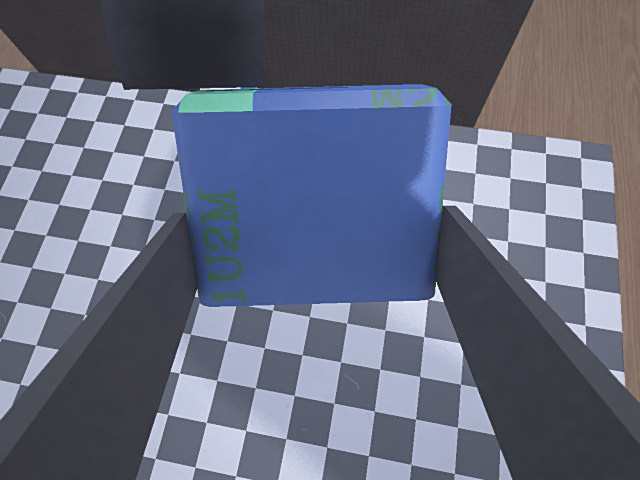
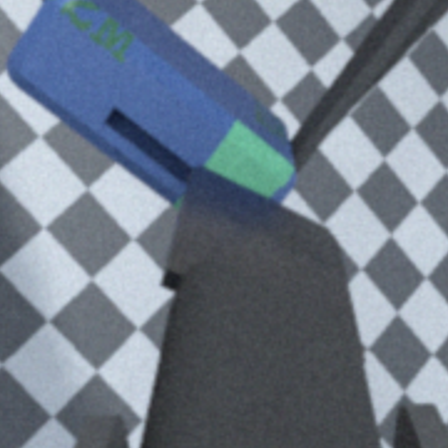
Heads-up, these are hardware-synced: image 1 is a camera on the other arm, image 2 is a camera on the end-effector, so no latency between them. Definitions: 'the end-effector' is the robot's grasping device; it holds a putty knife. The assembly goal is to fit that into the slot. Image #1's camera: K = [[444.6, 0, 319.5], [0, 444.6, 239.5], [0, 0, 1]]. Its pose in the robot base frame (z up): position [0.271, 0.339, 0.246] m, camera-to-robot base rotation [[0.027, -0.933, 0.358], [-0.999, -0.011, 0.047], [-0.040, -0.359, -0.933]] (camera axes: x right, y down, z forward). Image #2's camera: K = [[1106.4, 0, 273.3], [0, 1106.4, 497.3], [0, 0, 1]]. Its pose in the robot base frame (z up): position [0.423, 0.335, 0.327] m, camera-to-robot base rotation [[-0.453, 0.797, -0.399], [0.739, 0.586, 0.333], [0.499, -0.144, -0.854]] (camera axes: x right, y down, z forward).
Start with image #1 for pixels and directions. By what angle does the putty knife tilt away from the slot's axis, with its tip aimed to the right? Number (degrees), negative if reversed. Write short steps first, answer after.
Tip at [194, 88]
10 mm back along its center line: [187, 20]
If it were straight, that would be at [186, 20]
The difference has a component of 1.2 px to the right
At about 6.63 px/mm, that's 1.2 / 6.63 = 0.2 mm
Its rear end leans asin(0.2 / 10) = 1° that way, so its tip points to the left
So: -1

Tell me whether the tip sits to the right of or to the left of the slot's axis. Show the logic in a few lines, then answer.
Tip at [194, 88], slot at [277, 89]
Gap along the axis ≈ 0.7 mm
Pushed straight in, it lands at [195, 92]
Its miss has a component of 82.1 px to the left
Scale that way ≈ 5.99 px/mm
Offset = 82.1 / 5.99 = 13.7 mm
So: Left

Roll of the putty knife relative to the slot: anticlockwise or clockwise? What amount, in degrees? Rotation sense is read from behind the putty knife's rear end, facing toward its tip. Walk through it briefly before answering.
Across its tip, its midline runs from [124, 89] to [260, 87]
Matched to the slot, that would run from [128, 88] to [260, 87]
So it's rolled about 12° anticlockwise
So: Anticlockwise, 12 degrees

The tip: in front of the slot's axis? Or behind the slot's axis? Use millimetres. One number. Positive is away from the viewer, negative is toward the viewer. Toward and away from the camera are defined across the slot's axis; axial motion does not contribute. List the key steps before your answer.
Image #1: tip at [194, 88], slot at [277, 89]
Image #2: tip at [263, 199], slot at [176, 166]
Let g be the gap along the axis, d the offset away from image #1's camera, and s the offset to the right in image #1
s ≈ -13.7 mm
In image #1 it looks 0.5 mm out along the axis: 1.0 g + 0.06 d + 0.01 s = 0.5
In image #2 it looks 1.3 mm out along the axis: 0.23 g + 0.94 d - 0.24 s = 1.3
Solving: g = 0.8 mm, d = -2.3 mm
So: -2.3

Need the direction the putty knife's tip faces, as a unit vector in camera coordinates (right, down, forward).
[0.00, 0.93, 0.38]

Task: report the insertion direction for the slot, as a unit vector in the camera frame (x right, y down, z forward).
[0.02, 0.92, 0.38]

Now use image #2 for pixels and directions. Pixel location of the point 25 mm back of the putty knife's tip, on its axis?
[263, 244]

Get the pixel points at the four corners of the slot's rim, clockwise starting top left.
[114, 106], [247, 209], [235, 224], [103, 122]

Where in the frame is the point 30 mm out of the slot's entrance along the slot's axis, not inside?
[164, 220]

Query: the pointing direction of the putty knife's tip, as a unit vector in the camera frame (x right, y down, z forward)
[-0.01, -0.48, 0.88]

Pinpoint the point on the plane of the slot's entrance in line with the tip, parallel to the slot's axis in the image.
[263, 198]
